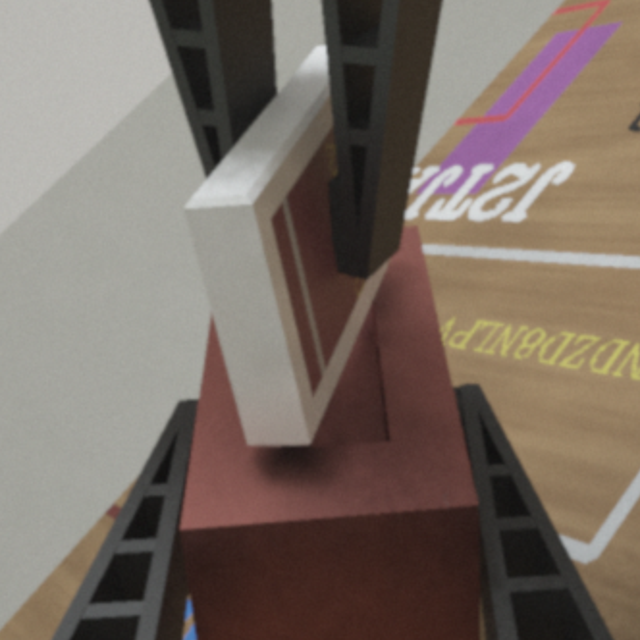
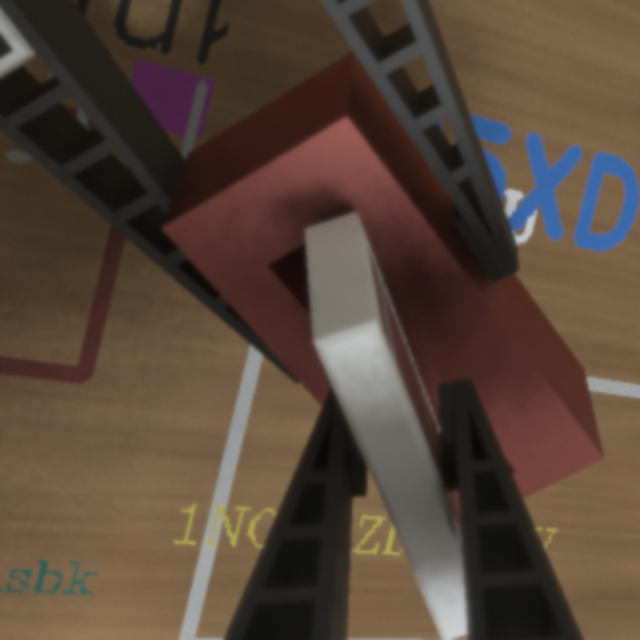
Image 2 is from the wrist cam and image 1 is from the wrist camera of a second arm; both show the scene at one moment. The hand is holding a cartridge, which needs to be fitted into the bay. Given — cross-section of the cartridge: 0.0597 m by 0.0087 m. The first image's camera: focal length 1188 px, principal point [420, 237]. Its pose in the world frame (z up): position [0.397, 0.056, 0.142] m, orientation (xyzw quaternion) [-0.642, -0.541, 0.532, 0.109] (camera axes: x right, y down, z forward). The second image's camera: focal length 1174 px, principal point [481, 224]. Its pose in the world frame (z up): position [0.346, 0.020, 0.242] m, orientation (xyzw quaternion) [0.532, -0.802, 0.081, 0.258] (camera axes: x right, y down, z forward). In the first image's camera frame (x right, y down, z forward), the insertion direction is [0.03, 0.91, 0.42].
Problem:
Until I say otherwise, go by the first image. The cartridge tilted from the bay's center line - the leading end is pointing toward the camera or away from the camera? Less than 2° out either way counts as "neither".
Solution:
neither
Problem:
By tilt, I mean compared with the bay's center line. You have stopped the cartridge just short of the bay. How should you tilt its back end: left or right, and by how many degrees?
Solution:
Right, 7.3°
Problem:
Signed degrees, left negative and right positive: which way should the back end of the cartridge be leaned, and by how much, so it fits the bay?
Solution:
+7.3°
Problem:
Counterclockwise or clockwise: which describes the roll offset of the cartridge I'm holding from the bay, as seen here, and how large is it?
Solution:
Clockwise, 15.8°.
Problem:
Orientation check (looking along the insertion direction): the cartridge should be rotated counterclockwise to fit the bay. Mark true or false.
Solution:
True
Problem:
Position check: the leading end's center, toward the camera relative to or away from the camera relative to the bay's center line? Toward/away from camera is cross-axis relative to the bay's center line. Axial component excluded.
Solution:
Toward
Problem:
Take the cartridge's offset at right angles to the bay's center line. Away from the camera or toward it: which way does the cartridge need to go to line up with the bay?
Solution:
away
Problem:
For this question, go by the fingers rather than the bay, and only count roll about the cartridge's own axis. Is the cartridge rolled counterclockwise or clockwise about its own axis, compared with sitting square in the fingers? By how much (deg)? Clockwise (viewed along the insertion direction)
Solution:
Counterclockwise, 14.0°
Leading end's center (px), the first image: [335, 330]
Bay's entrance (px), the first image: [341, 330]
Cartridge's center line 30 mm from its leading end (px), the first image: [295, 149]
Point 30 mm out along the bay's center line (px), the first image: [328, 151]
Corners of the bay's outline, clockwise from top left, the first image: [305, 248], [367, 244], [390, 441], [306, 447]
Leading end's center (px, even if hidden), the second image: [388, 363]
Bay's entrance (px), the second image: [399, 374]
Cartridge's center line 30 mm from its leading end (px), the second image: [407, 471]
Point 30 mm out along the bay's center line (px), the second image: [399, 493]
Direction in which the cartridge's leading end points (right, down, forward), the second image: [-0.17, -0.43, 0.88]
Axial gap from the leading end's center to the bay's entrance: 3 mm
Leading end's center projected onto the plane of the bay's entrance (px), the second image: [388, 355]
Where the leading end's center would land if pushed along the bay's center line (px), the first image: [337, 345]
